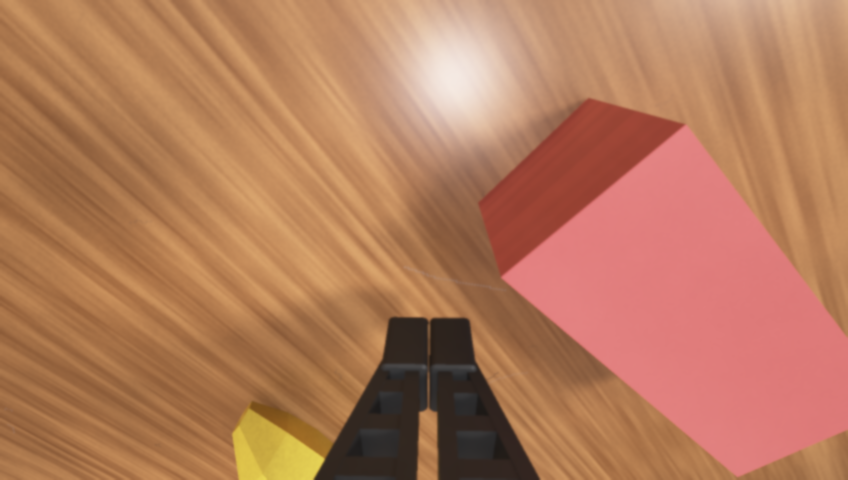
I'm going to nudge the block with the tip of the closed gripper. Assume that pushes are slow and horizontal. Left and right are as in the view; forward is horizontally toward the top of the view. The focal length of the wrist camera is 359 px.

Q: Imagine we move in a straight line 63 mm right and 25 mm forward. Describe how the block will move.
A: It slides, and turns clockwise by about 45° (seen from above).

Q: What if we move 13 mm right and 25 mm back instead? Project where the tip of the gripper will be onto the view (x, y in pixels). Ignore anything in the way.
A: (474, 407)
